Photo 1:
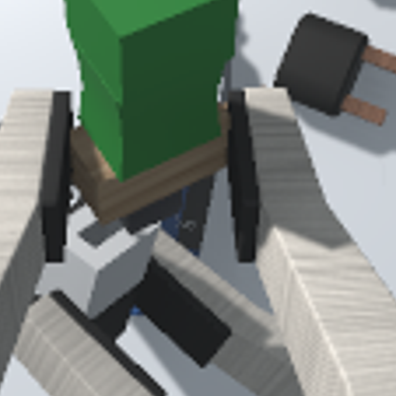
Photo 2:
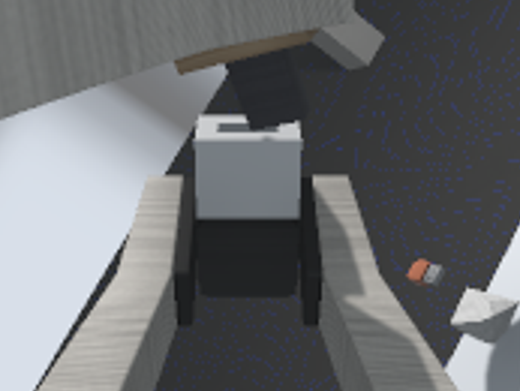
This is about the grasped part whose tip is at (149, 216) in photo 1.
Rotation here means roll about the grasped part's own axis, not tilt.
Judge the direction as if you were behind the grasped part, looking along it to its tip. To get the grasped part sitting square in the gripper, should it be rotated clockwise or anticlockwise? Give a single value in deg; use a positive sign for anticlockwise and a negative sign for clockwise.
-29

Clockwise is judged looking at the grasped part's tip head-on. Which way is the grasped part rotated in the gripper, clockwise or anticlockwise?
Clockwise
